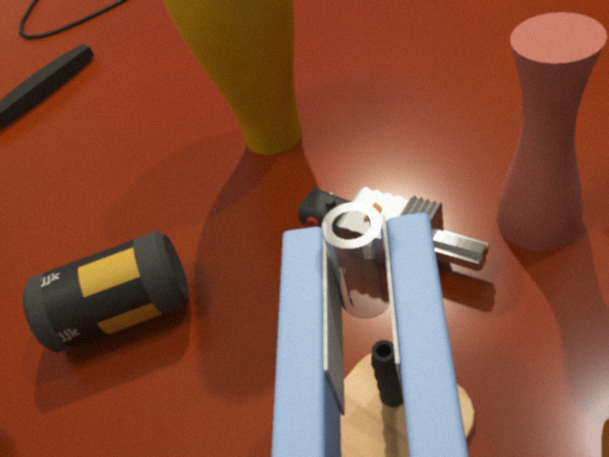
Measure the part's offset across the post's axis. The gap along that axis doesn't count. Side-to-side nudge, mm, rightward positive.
1.2 mm

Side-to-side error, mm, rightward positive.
-1.2 mm

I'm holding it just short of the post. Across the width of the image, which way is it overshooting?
To the left.

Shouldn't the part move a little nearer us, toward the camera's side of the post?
Yes

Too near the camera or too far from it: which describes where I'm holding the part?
Too far from it.

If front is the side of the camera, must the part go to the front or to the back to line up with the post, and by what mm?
To the front, 4.8 mm.
